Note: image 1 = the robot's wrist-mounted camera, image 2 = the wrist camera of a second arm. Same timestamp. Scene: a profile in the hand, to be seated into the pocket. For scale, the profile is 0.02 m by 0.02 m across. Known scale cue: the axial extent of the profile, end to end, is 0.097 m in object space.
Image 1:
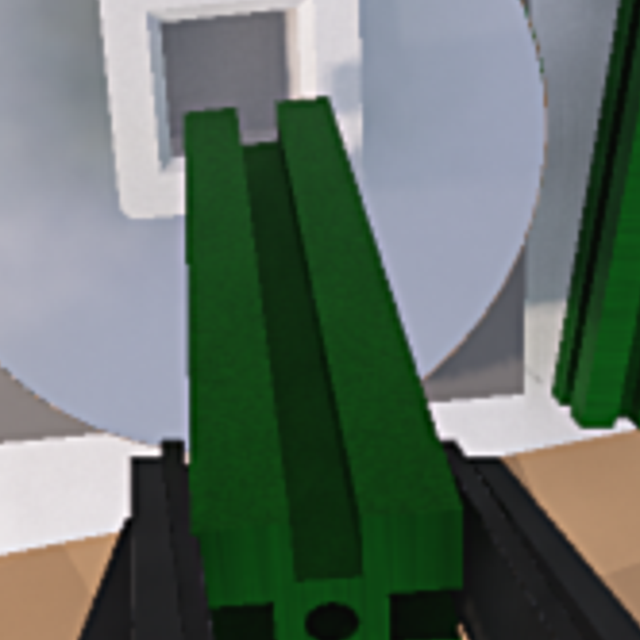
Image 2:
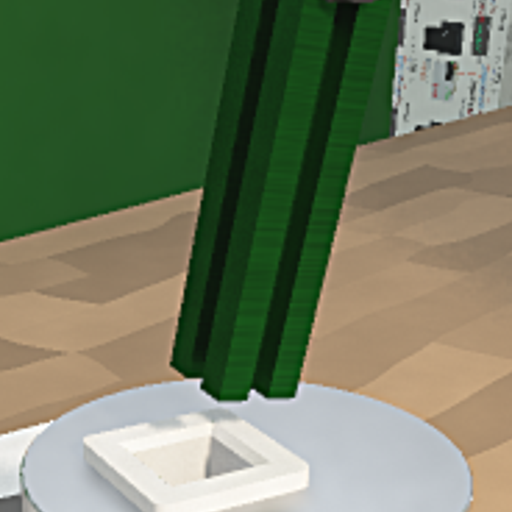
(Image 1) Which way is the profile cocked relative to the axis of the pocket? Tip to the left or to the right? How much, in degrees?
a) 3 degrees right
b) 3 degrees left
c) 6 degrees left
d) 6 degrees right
a
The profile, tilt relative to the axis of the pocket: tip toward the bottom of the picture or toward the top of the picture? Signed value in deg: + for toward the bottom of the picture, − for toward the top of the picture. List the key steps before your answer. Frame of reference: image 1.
Tip at [261, 171]
50 mm back along its center line: [287, 339]
If it were straight, that would be at [314, 265]
The difference has a component of 75.4 px toward the bottom of the picture
At about 8.89 px/mm, that's 75.4 / 8.89 = 8.5 mm
Its rear end leans asin(8.5 / 50) = 10° that way, so its tip points toward the top of the picture
Answer: -10
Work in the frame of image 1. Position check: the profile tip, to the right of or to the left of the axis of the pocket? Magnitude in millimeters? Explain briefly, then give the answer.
Tip at [261, 171], pocket at [234, 86]
Gap along the axis ≈ 13.9 mm
Pushed straight in, it lands at [251, 153]
Its miss has a component of 19.1 px to the right
Scale that way ≈ 6.64 px/mm
Offset = 19.1 / 6.64 = 2.9 mm
Answer: 2.9 mm right
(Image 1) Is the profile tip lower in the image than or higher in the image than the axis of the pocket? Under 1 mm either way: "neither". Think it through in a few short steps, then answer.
Tip at [261, 171], pocket at [234, 86]
Gap along the axis ≈ 13.9 mm
Pushed straight in, it lands at [251, 153]
Its miss has a component of 67.4 px toward the bottom of the picture
Scale that way ≈ 6.68 px/mm
Offset = 67.4 / 6.68 = 10.1 mm
Answer: Lower
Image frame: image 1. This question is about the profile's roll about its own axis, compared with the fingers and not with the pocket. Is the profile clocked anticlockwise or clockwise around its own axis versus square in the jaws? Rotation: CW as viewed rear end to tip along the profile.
Anticlockwise
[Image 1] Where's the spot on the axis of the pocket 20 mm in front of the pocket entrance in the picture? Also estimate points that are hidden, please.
[248, 106]
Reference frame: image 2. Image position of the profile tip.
[231, 381]
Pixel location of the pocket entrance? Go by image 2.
[193, 452]
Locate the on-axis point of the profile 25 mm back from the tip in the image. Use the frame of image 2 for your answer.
[256, 269]
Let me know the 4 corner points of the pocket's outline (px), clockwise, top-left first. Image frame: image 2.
[130, 444], [210, 426], [258, 460], [175, 481]
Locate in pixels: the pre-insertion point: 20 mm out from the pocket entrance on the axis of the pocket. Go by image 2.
[195, 366]
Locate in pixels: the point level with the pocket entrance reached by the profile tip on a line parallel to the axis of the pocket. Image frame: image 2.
[230, 440]
